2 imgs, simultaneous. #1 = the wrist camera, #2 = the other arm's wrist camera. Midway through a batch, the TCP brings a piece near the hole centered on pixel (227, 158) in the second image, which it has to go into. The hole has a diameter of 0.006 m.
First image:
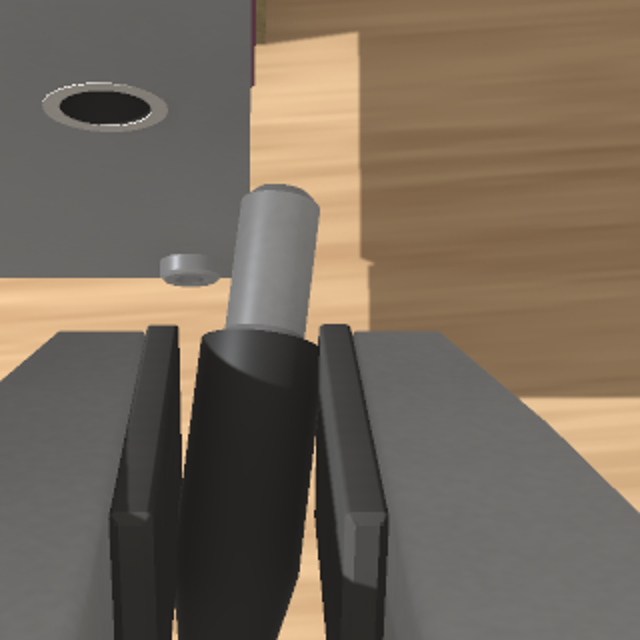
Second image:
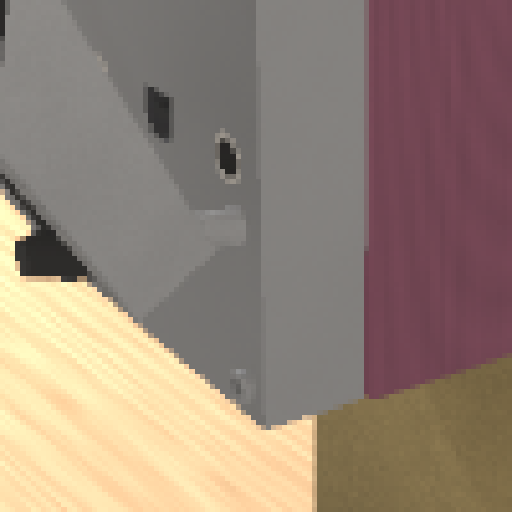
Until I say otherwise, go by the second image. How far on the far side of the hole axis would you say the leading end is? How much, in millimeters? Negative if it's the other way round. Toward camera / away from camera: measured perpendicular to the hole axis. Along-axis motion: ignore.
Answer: -8.1
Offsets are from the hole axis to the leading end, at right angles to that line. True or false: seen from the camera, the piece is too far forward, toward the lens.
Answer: True
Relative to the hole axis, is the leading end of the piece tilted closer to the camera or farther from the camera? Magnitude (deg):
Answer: closer, 5°
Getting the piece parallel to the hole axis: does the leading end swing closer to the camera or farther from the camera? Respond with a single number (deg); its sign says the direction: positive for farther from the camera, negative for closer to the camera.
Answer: 5
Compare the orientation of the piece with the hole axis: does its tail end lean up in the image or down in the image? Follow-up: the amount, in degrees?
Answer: up, 5°
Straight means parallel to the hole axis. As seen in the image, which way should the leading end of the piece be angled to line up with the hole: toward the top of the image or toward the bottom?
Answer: top
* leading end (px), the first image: x=282, y=194
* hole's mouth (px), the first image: x=105, y=108
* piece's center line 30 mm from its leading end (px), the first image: x=228, y=624
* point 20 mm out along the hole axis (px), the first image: x=102, y=408
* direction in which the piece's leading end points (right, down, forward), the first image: [0.12, -0.98, 0.15]
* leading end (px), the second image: x=244, y=224
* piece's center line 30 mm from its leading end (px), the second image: x=44, y=254
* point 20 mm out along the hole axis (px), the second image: x=106, y=186
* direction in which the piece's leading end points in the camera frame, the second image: [0.89, -0.13, 0.44]
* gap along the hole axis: 4.0 mm
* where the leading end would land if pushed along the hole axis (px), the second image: x=268, y=218
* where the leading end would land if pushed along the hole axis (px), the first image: x=282, y=138
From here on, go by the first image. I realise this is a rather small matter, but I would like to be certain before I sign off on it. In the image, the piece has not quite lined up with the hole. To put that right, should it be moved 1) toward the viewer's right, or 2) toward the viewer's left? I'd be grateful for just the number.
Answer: 2
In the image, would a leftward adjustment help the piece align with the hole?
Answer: Yes
